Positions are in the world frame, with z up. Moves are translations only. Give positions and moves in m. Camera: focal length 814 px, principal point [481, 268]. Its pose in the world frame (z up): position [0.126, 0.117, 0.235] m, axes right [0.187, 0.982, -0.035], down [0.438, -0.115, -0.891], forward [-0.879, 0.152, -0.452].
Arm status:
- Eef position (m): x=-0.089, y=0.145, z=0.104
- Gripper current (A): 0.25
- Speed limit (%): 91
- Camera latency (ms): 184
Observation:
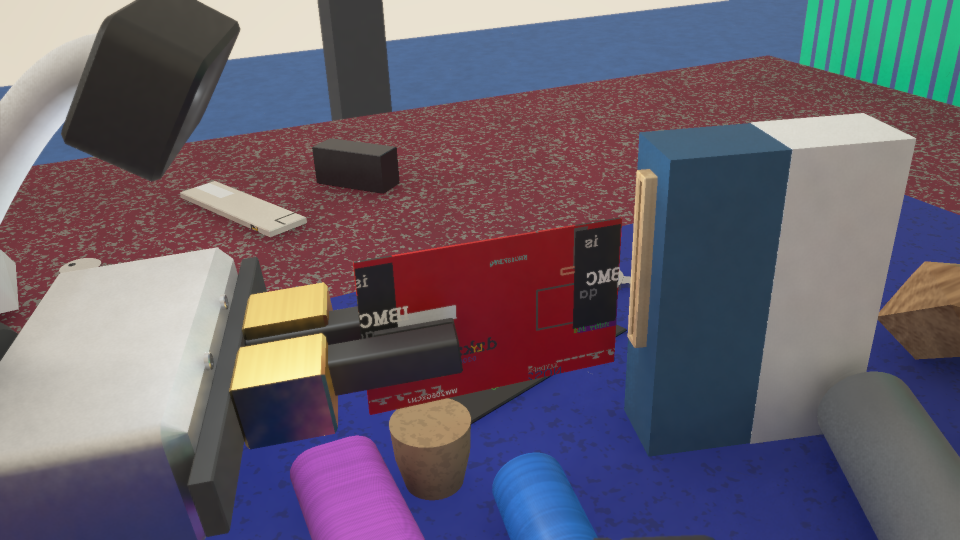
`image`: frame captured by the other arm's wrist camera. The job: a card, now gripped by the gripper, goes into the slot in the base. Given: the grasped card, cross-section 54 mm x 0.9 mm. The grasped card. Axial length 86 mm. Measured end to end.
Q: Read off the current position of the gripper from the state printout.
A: x=-0.089, y=0.145, z=0.104

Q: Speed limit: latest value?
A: 91%

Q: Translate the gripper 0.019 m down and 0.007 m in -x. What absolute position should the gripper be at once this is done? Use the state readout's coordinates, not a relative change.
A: x=-0.096, y=0.145, z=0.085
